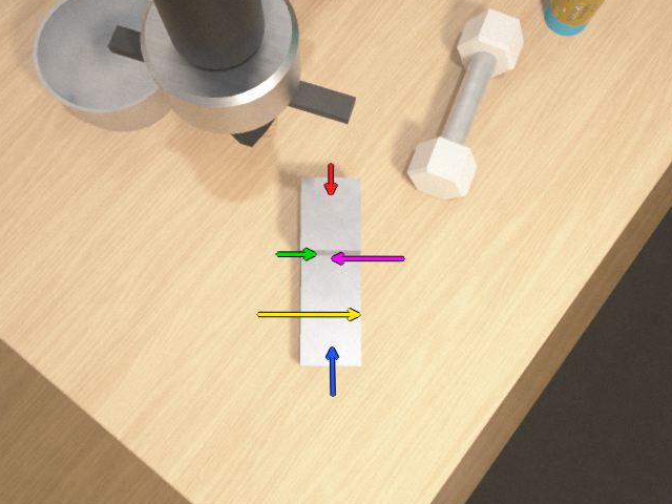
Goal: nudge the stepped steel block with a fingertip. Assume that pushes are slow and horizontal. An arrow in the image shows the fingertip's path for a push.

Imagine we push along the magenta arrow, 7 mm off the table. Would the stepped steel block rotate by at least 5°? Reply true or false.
false
